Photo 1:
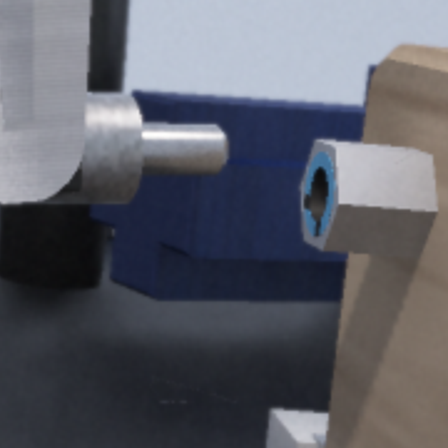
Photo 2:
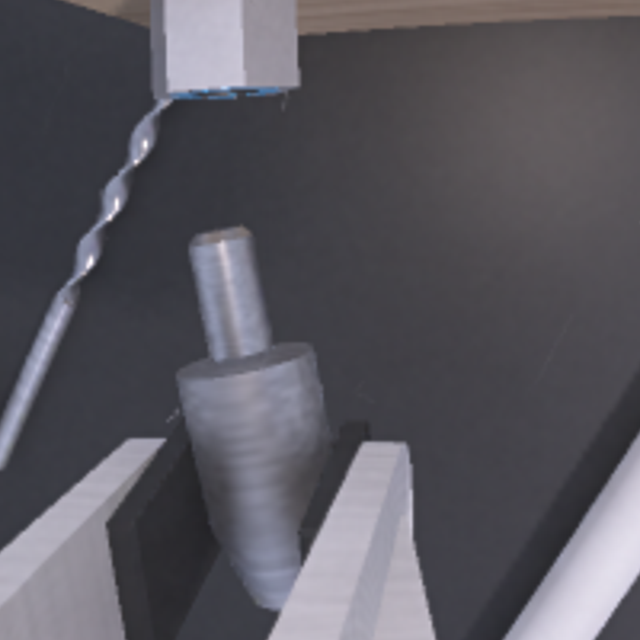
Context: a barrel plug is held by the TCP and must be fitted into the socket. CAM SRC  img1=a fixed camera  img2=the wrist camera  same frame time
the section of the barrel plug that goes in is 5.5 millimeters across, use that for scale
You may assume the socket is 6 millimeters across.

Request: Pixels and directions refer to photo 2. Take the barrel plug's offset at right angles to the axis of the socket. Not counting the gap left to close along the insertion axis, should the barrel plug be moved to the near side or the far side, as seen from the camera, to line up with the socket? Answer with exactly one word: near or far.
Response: far
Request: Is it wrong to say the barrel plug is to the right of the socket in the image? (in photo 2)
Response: Yes
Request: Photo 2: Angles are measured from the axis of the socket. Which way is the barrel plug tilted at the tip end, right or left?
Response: Left
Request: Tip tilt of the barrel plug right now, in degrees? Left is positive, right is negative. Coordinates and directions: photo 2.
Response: +6.9°
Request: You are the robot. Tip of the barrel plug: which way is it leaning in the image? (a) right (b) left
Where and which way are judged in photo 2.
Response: b
